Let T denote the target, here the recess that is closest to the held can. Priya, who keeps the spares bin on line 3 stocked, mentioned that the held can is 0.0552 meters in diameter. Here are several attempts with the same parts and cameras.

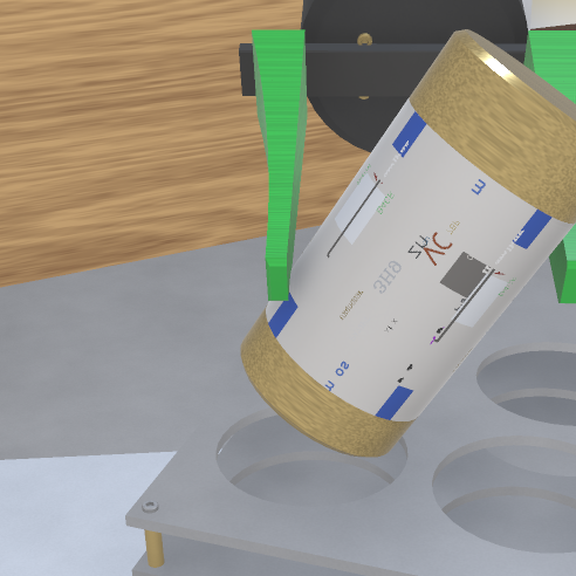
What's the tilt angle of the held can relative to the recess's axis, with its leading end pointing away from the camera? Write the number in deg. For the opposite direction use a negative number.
-1
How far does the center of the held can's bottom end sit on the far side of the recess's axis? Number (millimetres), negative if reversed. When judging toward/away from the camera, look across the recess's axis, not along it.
-9.8
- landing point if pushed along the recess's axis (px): [315, 467]

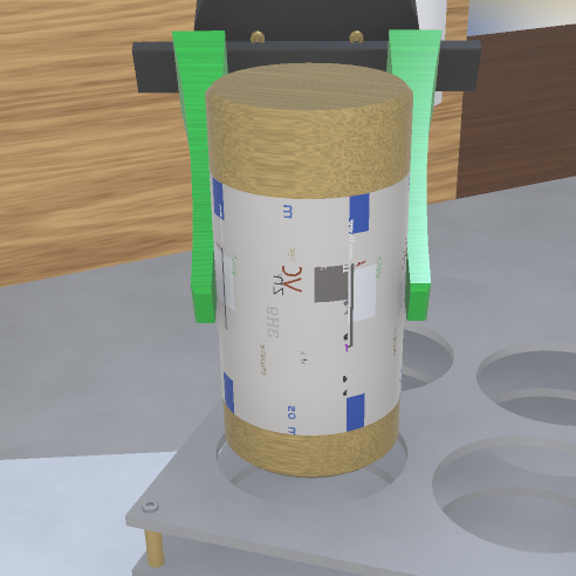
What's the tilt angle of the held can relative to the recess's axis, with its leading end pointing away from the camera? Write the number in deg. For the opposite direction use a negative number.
0
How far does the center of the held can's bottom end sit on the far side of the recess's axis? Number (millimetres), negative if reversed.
0.0
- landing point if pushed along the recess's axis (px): [311, 450]

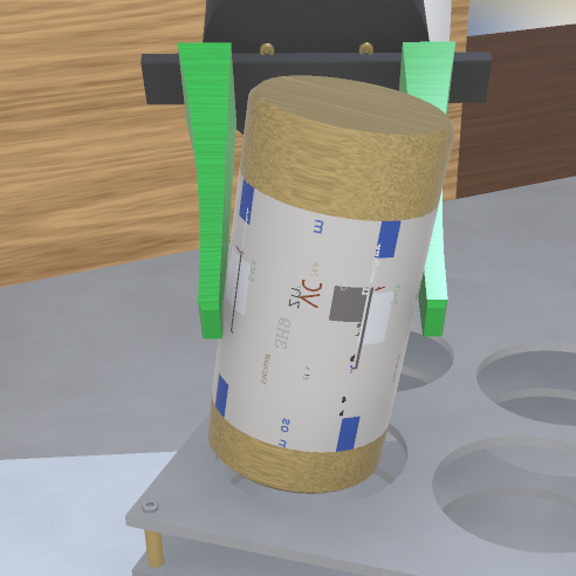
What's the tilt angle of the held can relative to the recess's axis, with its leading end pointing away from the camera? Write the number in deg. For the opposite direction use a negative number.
0
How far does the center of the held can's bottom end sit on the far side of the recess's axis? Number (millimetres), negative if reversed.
-4.0
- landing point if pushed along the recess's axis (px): [294, 457]

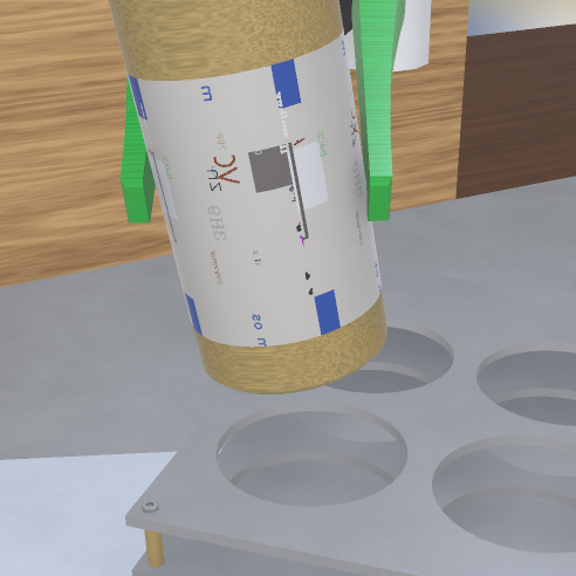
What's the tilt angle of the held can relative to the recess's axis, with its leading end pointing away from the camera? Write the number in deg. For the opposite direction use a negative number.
+1
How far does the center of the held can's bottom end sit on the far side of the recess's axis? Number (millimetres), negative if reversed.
-8.1
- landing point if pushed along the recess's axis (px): [297, 464]
